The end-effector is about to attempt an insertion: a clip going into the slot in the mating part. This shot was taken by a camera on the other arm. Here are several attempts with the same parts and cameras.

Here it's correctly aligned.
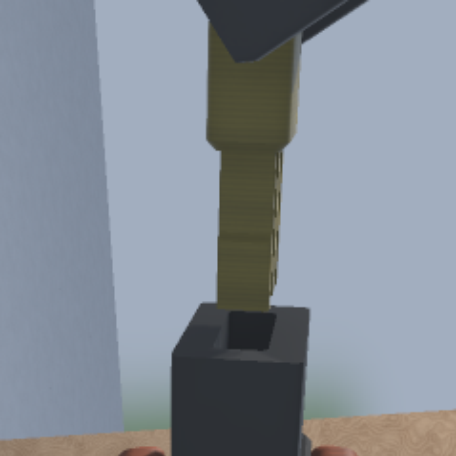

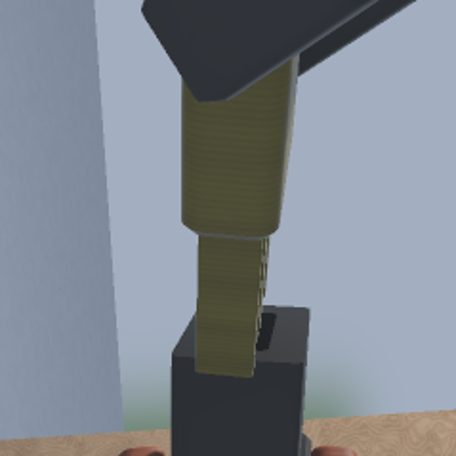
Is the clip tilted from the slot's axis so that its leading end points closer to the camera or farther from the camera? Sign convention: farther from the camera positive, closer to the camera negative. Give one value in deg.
22
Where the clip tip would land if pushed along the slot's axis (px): [231, 357]

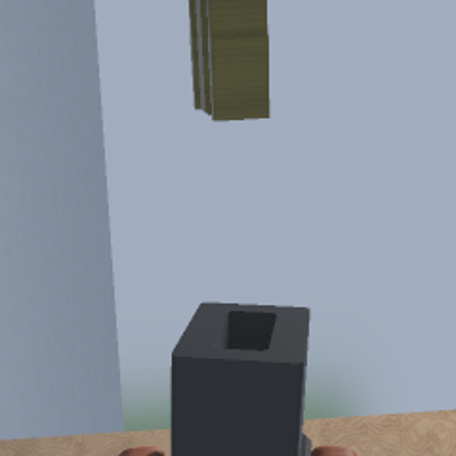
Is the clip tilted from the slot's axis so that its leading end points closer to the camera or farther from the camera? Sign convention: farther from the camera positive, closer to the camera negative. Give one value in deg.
3
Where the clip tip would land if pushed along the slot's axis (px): [223, 328]

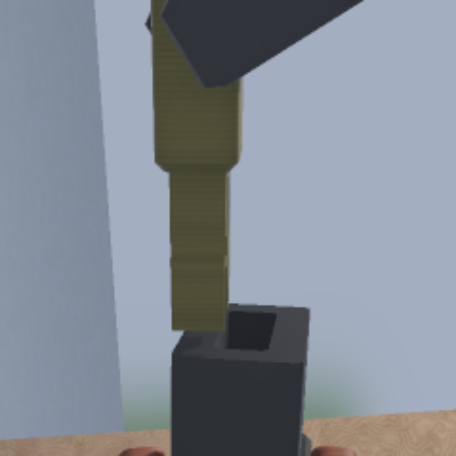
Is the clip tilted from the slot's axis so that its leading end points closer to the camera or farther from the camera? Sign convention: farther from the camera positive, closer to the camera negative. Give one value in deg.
0
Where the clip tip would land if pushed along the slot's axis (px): [201, 331]

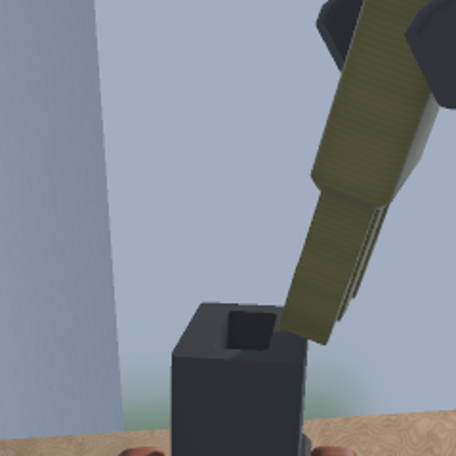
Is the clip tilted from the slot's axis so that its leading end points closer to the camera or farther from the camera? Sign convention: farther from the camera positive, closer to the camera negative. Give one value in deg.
14
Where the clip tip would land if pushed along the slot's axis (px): [317, 332]

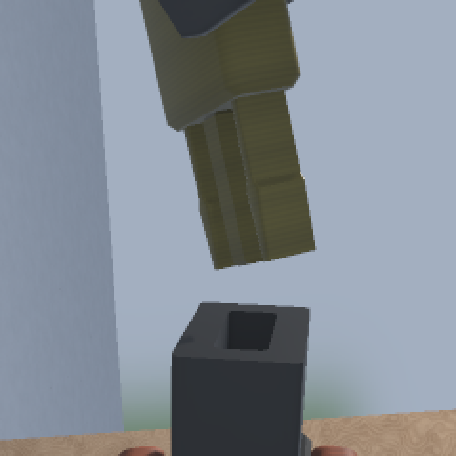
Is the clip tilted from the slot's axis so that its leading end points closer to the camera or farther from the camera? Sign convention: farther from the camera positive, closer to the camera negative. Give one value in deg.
-9
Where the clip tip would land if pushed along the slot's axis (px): [259, 331]

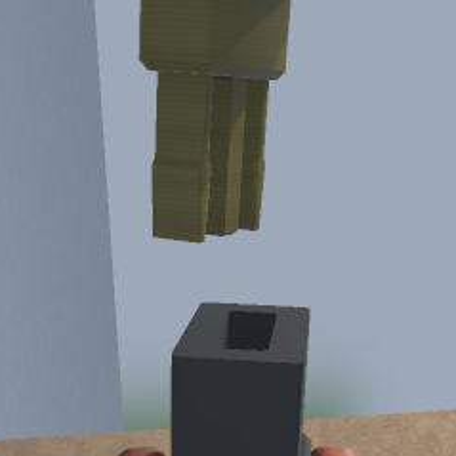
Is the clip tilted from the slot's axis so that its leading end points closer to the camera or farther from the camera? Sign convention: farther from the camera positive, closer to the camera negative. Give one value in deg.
-1
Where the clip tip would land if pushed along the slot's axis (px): [206, 327]

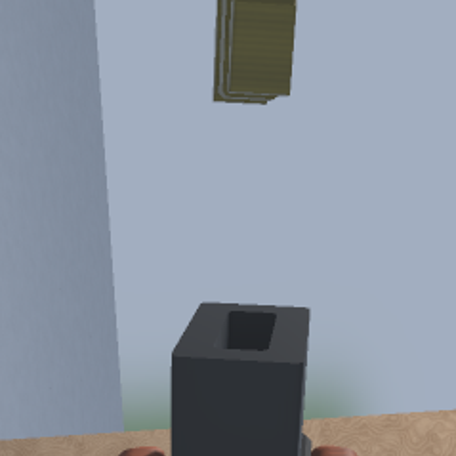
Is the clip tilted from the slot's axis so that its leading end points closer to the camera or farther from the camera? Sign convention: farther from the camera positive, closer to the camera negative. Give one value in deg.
-5
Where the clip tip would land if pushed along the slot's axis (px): [239, 345]
